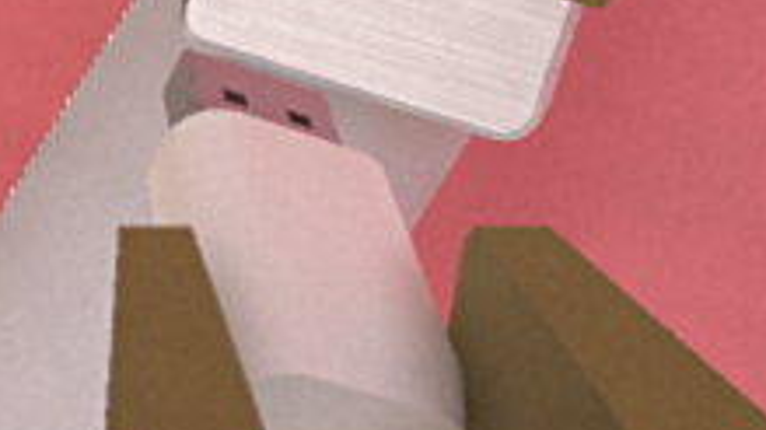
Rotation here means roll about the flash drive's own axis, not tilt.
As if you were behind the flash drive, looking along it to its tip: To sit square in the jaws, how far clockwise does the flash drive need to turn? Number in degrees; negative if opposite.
-20
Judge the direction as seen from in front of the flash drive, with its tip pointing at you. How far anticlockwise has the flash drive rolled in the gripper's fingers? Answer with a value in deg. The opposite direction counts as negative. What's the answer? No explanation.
20
